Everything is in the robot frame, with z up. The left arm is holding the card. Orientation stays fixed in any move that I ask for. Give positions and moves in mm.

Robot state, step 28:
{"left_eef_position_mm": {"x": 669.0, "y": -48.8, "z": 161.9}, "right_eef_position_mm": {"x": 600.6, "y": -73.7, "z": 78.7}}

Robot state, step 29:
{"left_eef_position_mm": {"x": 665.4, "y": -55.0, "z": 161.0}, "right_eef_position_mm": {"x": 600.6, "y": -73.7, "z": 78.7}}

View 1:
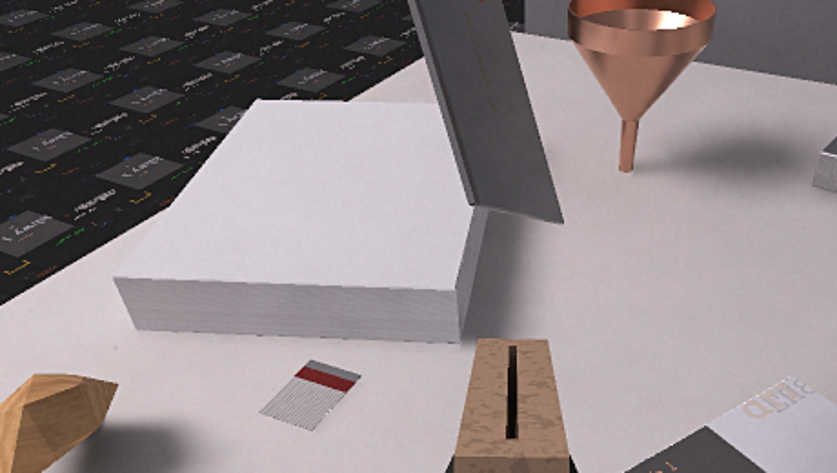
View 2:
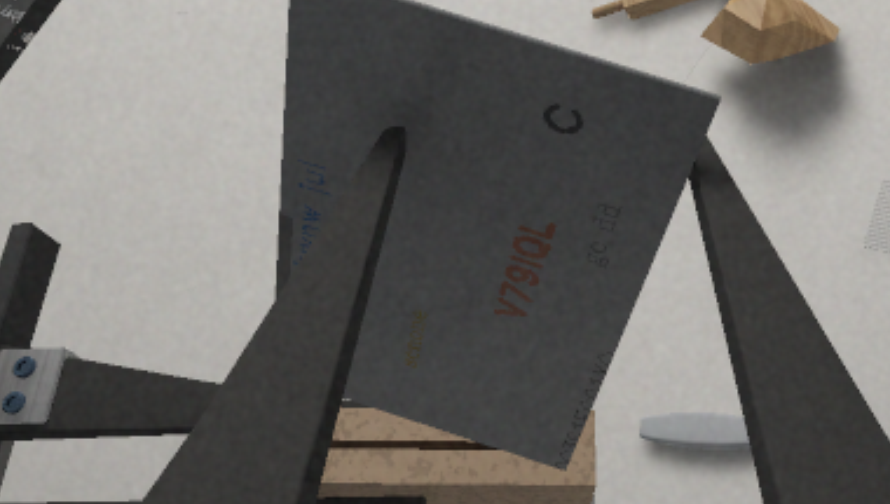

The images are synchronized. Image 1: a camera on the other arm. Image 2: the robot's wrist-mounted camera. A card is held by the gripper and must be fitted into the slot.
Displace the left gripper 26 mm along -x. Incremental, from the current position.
{"x": -26.0, "y": 0.0, "z": 0.0}
